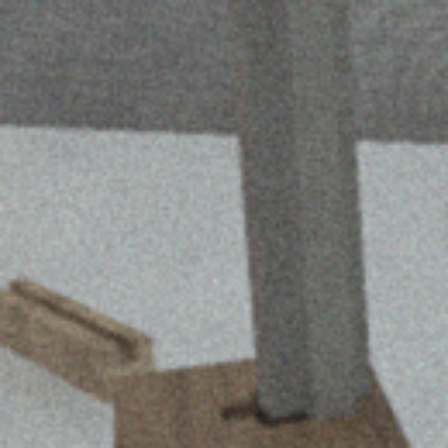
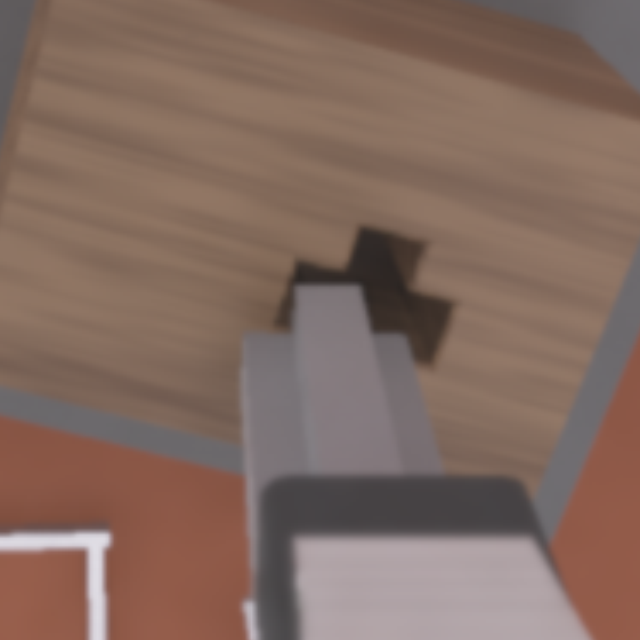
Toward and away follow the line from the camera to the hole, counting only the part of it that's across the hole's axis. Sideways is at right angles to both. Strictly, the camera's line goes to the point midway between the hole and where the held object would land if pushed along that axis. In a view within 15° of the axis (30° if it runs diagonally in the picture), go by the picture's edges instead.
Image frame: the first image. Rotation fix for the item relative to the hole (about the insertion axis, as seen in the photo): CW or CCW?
CW
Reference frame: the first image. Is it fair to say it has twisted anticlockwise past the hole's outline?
Yes
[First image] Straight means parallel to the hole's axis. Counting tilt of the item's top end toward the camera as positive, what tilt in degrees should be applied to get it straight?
-3°
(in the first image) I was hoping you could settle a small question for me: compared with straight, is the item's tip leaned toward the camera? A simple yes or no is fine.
No
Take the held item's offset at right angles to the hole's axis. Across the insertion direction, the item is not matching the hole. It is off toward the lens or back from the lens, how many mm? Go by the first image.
Toward the lens, 2.0 mm.
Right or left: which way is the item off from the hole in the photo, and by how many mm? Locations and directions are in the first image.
Right, 4.9 mm
